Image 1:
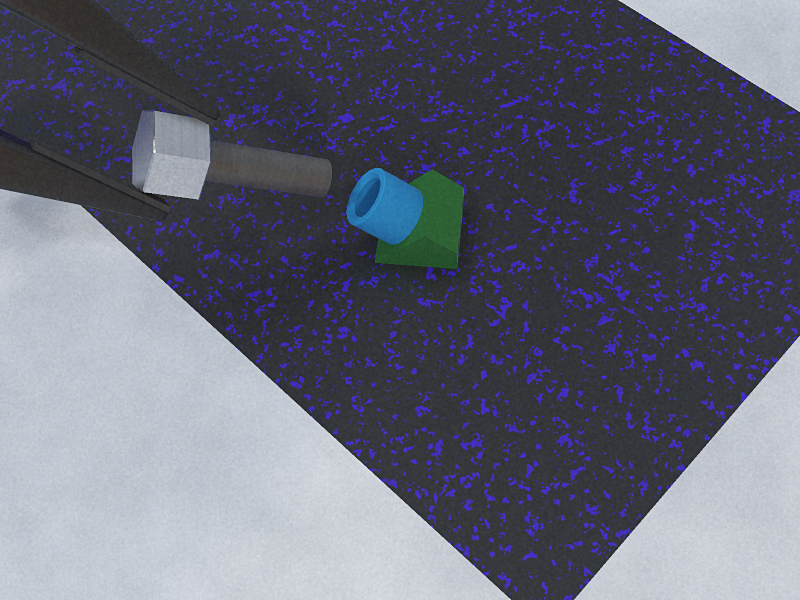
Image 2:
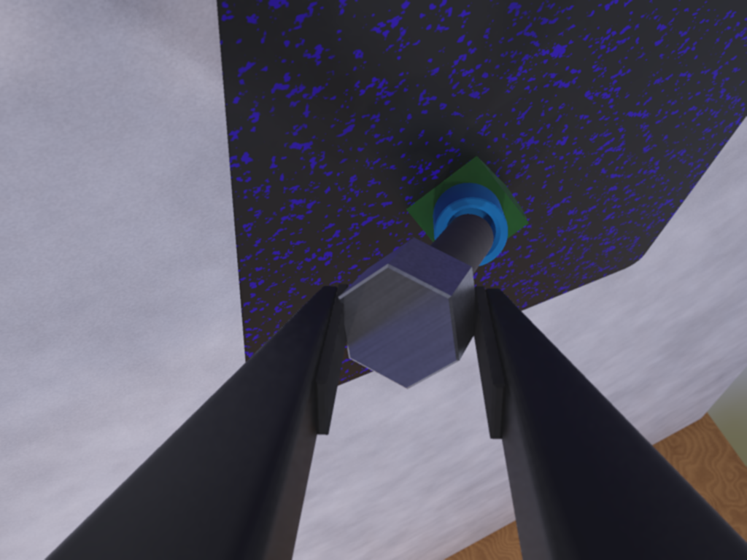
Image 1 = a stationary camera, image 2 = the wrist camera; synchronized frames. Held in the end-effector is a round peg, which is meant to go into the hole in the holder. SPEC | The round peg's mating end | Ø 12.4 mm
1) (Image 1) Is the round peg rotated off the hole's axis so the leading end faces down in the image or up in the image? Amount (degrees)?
18° up

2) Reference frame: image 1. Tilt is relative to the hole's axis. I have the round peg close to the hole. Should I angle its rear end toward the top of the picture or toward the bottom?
Top

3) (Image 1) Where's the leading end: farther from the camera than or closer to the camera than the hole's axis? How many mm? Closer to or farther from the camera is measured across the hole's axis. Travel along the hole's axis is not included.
4 mm farther

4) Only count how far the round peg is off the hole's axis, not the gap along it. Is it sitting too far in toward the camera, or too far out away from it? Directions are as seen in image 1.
Too far out away from it
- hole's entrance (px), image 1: (364, 195)
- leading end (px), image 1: (323, 178)
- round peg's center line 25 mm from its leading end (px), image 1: (250, 166)
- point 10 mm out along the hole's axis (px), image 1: (340, 182)
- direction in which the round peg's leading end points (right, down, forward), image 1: [0.87, 0.08, 0.48]
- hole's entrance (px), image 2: (471, 233)
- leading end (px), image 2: (470, 236)
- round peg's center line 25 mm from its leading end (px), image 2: (443, 270)
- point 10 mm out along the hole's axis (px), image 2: (473, 244)
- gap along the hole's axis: 14 mm
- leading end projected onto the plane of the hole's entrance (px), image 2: (466, 220)
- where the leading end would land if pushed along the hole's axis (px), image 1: (358, 196)
